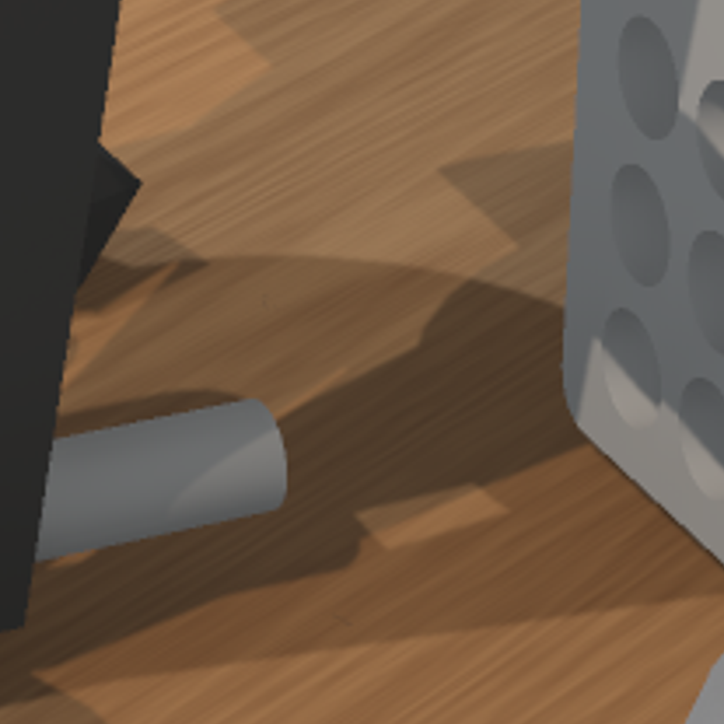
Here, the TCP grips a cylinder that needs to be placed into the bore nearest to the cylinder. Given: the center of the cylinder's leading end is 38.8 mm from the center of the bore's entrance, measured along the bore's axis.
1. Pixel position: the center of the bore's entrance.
[631, 369]
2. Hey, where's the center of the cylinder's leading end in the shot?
[262, 454]
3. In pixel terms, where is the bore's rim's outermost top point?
[618, 308]
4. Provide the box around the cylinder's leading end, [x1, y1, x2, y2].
[238, 398, 287, 510]
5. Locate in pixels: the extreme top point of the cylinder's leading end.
[251, 398]
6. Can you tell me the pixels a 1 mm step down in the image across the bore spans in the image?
10.7
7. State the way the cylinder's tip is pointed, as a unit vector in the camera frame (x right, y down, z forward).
[0.86, -0.14, 0.49]
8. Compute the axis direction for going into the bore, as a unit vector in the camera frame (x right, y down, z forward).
[0.86, -0.14, 0.49]
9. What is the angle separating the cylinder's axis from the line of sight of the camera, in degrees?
67°
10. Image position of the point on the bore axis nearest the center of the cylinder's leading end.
[256, 448]
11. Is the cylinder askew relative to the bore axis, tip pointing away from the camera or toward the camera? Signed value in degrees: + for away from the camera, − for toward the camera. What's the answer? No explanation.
0
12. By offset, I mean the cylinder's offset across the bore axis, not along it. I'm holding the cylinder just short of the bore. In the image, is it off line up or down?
down
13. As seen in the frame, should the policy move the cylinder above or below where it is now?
Above
